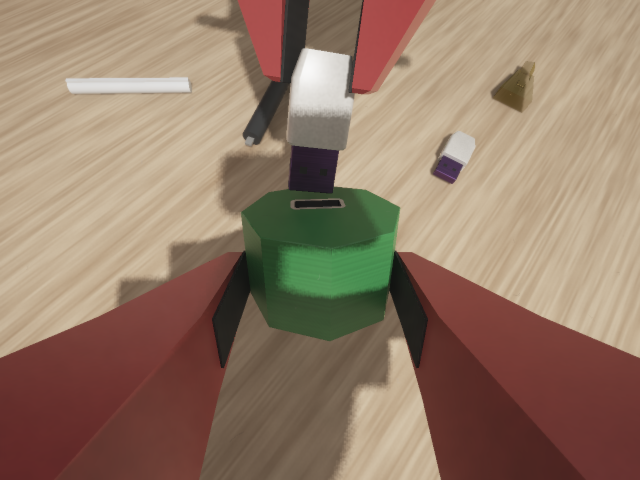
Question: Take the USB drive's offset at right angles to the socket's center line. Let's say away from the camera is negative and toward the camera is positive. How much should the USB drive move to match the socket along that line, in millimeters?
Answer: +2.3 mm

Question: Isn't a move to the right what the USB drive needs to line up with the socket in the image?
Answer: Yes

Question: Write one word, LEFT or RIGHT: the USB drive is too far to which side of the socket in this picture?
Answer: LEFT

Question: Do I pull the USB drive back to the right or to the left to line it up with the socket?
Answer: right

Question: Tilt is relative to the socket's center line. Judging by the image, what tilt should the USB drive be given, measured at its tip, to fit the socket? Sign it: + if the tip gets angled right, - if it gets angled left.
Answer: 7°
